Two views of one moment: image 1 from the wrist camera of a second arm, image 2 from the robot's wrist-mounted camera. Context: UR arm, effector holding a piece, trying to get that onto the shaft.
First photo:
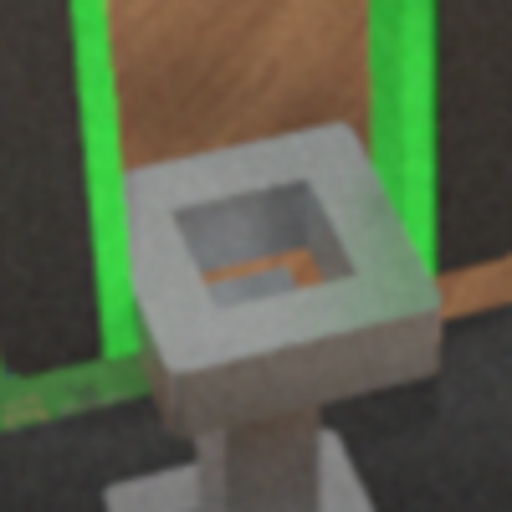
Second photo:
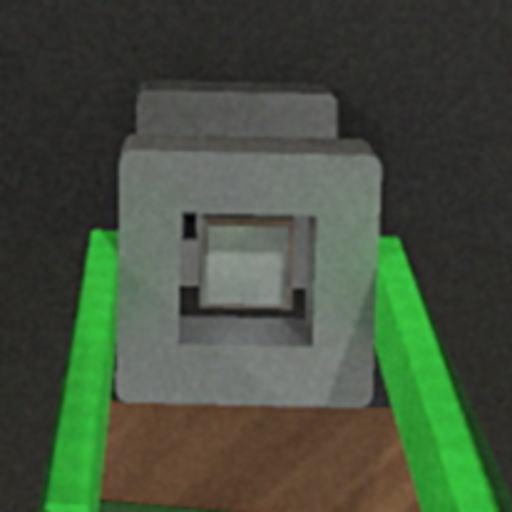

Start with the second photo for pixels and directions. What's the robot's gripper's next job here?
It's lined up and straight, so push it straight on.
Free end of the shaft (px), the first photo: (255, 307)
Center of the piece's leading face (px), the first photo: (263, 312)
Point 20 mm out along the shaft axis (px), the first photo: (252, 84)
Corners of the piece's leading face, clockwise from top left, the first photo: (91, 251), (345, 191), (441, 375), (173, 444)
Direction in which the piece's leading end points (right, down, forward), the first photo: [-0.05, 0.68, 0.73]
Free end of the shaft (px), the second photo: (247, 265)
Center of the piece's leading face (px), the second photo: (243, 255)
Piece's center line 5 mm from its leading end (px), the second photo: (246, 274)
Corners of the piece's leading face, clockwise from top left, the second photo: (123, 133), (370, 138), (360, 376), (119, 370)
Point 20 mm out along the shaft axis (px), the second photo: (262, 351)
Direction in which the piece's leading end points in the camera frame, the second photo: [0.00, -0.12, 0.99]
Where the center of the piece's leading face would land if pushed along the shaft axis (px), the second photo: (243, 255)
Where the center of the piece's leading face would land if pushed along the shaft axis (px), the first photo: (263, 314)
